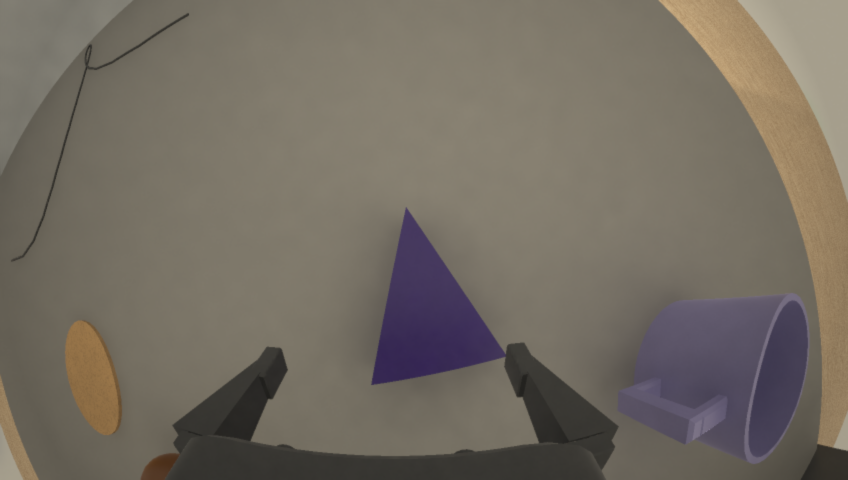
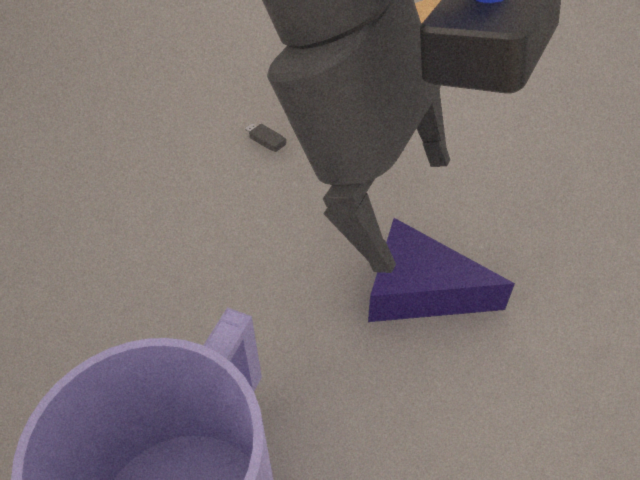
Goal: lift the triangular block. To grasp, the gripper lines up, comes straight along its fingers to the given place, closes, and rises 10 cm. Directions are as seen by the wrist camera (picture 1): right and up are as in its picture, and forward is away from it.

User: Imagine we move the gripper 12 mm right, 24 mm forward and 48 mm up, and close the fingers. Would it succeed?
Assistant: No
